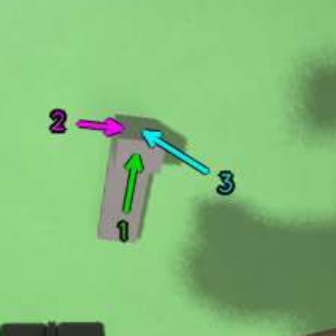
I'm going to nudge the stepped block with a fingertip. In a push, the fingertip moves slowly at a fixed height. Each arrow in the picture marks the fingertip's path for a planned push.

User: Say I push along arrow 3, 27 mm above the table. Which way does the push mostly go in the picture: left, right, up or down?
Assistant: left

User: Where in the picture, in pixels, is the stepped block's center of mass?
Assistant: [129, 168]

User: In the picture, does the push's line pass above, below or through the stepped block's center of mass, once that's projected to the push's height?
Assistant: Above it

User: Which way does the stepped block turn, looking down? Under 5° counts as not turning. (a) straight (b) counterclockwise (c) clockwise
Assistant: b
